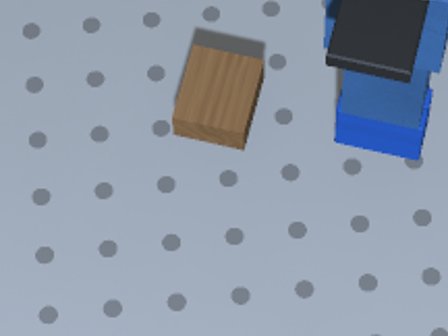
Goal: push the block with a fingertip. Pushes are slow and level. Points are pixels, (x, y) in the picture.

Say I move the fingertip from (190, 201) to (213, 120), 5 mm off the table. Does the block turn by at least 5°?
No
